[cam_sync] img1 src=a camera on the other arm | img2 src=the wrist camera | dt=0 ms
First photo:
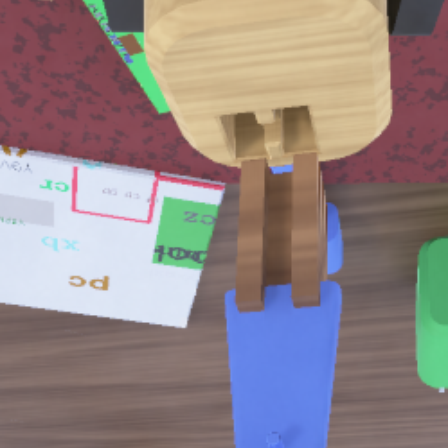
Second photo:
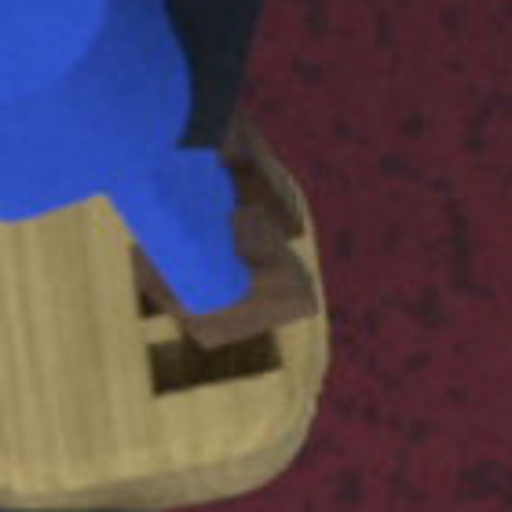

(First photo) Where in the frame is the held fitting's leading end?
[285, 181]
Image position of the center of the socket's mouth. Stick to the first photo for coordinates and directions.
[269, 135]
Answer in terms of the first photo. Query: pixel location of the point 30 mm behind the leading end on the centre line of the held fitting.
[281, 413]
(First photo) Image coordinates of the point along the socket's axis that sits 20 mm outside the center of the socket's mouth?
[274, 305]
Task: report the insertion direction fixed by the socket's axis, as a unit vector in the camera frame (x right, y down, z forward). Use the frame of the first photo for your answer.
[-0.02, -0.98, 0.19]
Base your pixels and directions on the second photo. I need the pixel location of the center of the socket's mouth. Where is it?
[208, 316]
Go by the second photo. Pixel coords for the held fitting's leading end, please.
[253, 274]
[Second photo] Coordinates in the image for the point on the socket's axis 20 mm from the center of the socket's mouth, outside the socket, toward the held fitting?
[212, 224]
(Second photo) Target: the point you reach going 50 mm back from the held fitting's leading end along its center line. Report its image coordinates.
[25, 10]
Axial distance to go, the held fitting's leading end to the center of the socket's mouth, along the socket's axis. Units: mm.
4 mm
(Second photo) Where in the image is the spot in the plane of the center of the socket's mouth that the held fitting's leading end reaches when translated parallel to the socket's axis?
[251, 291]
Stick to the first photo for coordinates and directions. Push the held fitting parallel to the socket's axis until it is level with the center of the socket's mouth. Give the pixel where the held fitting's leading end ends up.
[284, 149]
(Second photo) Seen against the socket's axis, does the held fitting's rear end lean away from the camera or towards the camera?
towards
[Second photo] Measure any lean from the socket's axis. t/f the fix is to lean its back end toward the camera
false
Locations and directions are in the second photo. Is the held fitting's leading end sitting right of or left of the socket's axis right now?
right
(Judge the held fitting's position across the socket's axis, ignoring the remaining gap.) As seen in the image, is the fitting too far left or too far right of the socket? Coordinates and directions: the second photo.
Too far right
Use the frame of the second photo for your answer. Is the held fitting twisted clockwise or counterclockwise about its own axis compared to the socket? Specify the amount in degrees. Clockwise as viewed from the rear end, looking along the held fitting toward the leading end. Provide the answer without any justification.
counterclockwise, 1°
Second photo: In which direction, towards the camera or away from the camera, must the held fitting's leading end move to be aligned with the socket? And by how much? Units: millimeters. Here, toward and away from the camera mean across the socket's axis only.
towards, 2 mm
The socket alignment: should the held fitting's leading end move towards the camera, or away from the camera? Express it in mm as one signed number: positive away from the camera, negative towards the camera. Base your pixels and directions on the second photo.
-2
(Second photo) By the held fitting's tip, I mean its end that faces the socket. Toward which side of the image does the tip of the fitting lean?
Right
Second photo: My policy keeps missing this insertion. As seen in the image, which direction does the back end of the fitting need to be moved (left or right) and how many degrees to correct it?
Right, 14 degrees
